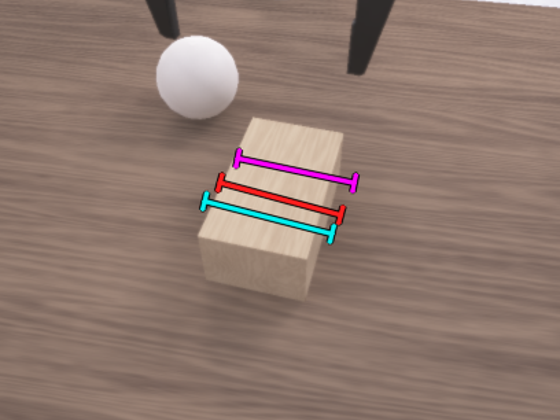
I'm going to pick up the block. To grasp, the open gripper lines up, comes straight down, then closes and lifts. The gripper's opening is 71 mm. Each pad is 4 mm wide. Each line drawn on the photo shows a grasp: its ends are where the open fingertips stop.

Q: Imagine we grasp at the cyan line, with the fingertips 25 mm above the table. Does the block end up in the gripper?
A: Yes.
